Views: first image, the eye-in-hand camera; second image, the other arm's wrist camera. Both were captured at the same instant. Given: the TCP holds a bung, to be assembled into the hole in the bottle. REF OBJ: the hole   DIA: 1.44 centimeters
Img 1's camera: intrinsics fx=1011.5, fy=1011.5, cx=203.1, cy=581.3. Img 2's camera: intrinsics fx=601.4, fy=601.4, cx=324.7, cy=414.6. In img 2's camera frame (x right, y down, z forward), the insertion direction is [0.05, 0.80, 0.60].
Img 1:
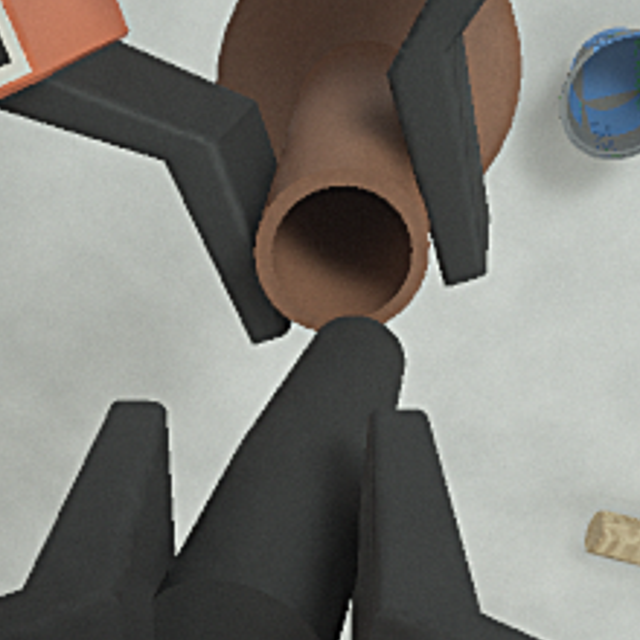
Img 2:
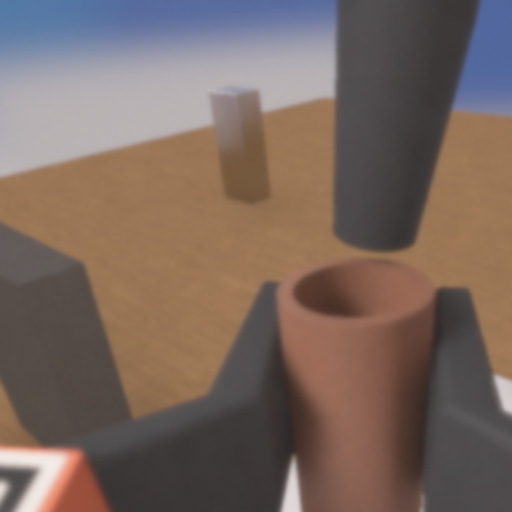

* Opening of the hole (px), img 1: (341, 256)
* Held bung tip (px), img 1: (356, 360)
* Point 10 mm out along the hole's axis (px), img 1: (334, 300)
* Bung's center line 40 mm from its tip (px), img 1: (253, 604)
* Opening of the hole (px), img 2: (355, 288)
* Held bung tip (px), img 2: (374, 233)
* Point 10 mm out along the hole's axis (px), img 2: (353, 198)
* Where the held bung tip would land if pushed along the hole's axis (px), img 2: (374, 252)
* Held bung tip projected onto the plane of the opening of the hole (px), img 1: (357, 349)
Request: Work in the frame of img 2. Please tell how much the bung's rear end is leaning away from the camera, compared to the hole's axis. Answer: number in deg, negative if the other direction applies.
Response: -4
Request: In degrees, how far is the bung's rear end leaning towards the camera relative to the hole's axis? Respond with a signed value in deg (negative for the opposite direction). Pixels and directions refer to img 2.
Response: 4
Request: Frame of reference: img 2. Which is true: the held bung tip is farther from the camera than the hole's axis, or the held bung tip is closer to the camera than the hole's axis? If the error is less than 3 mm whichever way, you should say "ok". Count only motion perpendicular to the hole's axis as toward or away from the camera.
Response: Farther
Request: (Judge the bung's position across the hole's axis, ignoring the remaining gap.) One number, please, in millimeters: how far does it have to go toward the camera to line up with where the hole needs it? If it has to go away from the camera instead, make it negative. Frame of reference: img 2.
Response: +10.5 mm
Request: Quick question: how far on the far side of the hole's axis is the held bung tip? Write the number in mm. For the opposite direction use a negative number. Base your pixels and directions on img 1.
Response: 10.4
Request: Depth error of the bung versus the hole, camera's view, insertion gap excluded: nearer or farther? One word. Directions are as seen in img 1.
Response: farther
